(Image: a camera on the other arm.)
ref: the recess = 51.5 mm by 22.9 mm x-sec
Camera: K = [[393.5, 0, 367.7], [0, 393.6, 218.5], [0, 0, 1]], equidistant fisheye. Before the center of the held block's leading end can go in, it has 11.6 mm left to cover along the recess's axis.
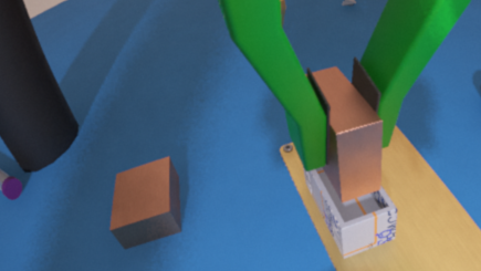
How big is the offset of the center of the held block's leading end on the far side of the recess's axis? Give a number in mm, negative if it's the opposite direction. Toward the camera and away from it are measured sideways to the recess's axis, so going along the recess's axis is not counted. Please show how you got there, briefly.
Leading end at (341, 163), recess at (345, 178)
Gap along the axis ≈ 11.6 mm
Pushed straight in, it lands at (342, 179)
Its miss has a component of 1.2 px nearer to the camera
Scale that way ≈ 1.42 px/mm
Offset = 1.2 / 1.42 = 0.8 mm
Answer: -0.8
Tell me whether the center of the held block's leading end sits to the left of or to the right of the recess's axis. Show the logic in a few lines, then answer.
Leading end at (341, 163), recess at (345, 178)
Gap along the axis ≈ 11.6 mm
Pushed straight in, it lands at (342, 179)
Its miss has a component of 3.1 px to the left
Scale that way ≈ 2.0 px/mm
Offset = 3.1 / 2.0 = 1.6 mm
Answer: left
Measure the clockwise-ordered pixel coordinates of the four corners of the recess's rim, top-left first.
(307, 154), (346, 142), (389, 206), (344, 222)
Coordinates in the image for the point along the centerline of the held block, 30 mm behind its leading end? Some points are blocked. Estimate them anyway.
(337, 112)
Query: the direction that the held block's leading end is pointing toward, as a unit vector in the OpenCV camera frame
[0.01, 0.63, 0.78]
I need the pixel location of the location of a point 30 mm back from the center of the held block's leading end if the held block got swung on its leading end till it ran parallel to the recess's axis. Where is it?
(337, 112)
